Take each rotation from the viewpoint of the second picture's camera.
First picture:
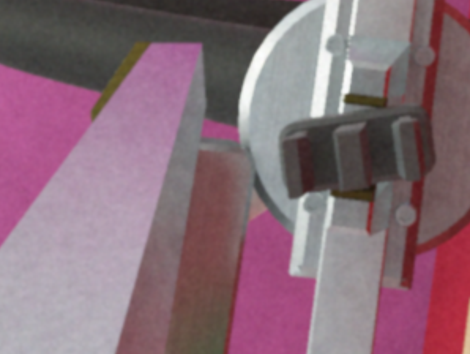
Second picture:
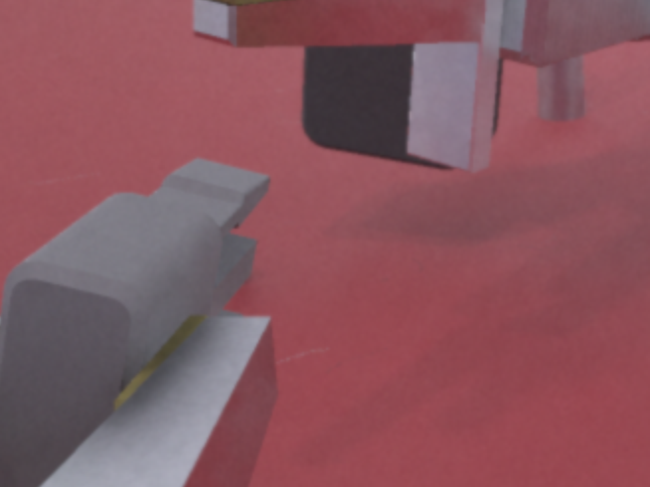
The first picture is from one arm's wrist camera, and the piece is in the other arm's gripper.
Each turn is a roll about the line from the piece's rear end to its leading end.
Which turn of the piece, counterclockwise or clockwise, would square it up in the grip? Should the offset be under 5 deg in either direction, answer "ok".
Counterclockwise
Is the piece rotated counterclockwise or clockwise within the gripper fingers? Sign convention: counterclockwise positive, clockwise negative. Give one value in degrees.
-15.1
